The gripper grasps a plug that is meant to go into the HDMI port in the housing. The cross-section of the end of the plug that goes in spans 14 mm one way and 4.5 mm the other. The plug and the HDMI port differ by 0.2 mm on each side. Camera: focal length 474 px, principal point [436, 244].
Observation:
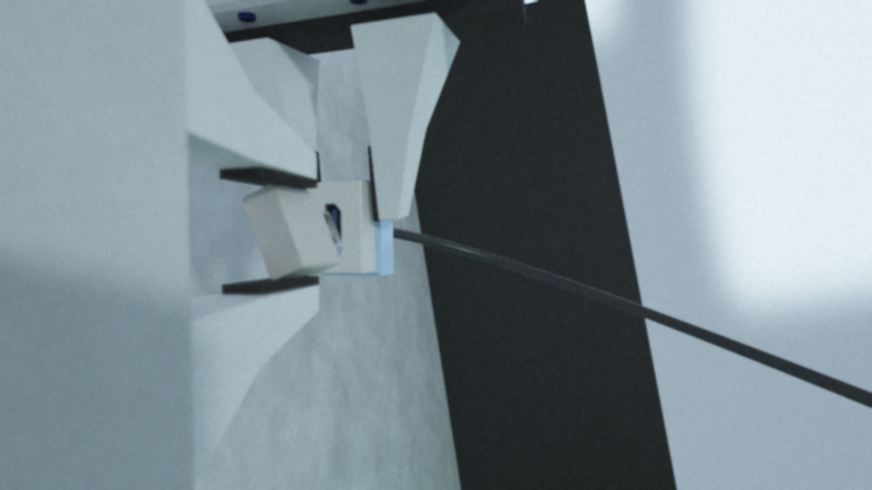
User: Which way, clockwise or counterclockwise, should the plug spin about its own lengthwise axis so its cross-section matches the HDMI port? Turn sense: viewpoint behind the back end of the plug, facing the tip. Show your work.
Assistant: Across its tip, its midline runs from [322, 210] to [339, 256]
Matched to the HDMI port, that would run from [330, 208] to [331, 258]
So it's rolled about 22° counterclockwise
Answer: clockwise

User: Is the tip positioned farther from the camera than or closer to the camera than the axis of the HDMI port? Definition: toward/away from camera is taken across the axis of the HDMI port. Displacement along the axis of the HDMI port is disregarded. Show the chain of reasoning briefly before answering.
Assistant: Tip at [330, 233], HDMI port at [333, 227]
Gap along the axis ≈ 11.4 mm
Pushed straight in, it lands at [348, 233]
Its miss has a component of 15.4 px closer to the camera
Scale that way ≈ 2.98 px/mm
Offset = 15.4 / 2.98 = 5.2 mm
Answer: closer

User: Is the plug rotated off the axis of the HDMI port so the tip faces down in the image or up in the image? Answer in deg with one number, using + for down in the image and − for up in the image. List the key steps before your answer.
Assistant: Tip at [330, 233]
20 mm back along its center line: [290, 232]
If it were straight, that would be at [290, 232]
The difference has a component of 0.0 px down in the image
At about 4.16 px/mm, that's 0.0 / 4.16 = 0.0 mm
Its back end leans asin(0.0 / 20) = 0° that way
Answer: 0

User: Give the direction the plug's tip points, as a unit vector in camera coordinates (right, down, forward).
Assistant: [0.27, -0.01, 0.96]

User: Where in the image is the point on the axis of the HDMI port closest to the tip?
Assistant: [314, 226]
